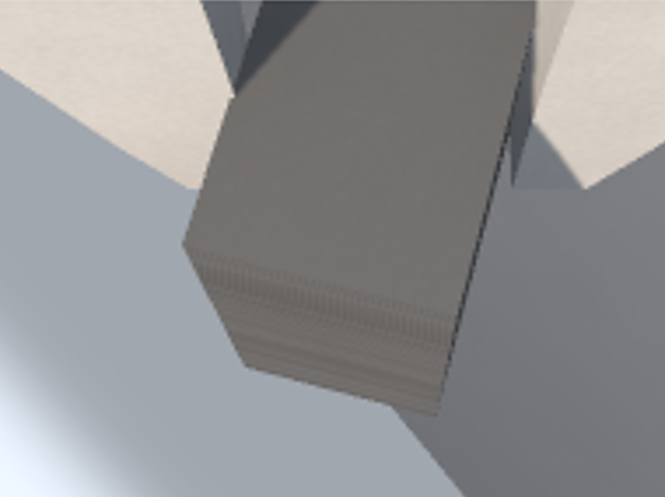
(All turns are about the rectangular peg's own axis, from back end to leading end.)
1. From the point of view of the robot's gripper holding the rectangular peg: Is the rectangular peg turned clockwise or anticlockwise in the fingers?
clockwise
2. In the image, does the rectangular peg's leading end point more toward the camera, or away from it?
away
